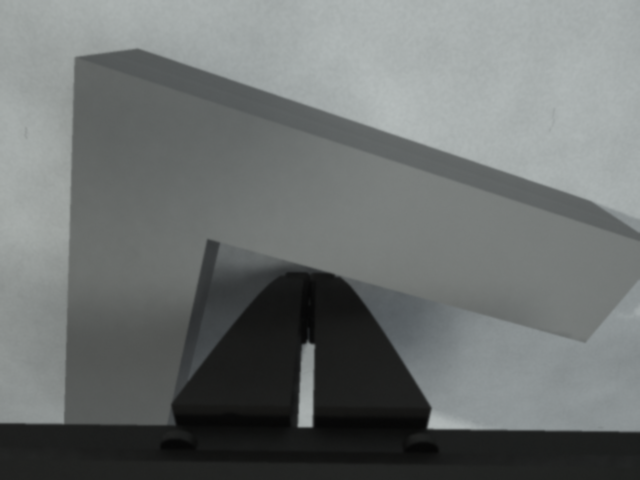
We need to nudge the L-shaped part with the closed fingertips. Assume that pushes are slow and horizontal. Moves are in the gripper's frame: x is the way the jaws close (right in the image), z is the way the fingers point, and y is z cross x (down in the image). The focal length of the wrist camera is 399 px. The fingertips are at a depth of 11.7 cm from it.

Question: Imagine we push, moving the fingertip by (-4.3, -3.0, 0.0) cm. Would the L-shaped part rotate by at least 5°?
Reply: No.

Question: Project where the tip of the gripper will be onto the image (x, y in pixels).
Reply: (142, 182)

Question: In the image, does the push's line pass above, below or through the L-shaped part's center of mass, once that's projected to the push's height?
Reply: Through it

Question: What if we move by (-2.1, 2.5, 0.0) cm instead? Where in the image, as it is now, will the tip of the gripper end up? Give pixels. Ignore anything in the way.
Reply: (243, 346)
